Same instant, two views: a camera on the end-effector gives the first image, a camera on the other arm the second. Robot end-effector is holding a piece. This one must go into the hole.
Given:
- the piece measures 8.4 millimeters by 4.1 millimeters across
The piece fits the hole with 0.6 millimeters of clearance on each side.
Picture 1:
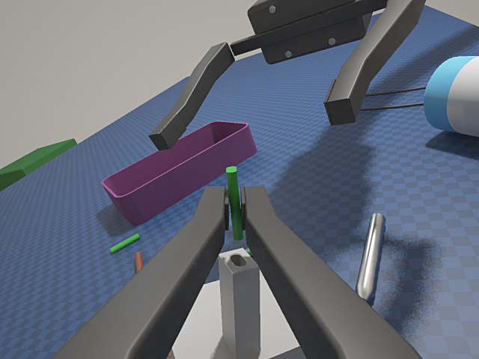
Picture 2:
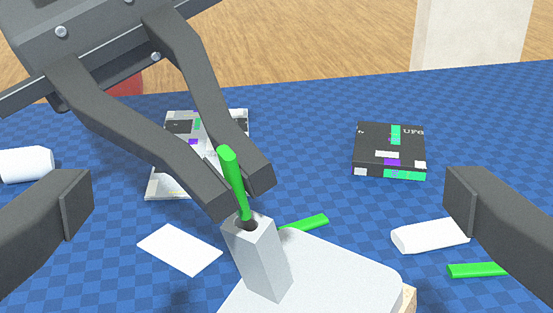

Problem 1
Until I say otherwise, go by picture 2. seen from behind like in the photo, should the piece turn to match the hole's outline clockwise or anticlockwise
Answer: anticlockwise
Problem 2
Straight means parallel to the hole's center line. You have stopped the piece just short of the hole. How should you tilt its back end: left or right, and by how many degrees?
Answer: Left, 3.8°
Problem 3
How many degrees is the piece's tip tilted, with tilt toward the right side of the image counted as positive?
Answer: -3.8°
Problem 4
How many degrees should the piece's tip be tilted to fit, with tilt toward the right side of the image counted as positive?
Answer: 3.8°
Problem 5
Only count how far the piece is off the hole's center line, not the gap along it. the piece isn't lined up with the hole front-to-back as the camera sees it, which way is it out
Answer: forward, toward the camera
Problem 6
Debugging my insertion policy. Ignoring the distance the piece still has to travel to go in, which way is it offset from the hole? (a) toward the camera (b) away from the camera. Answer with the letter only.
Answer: a
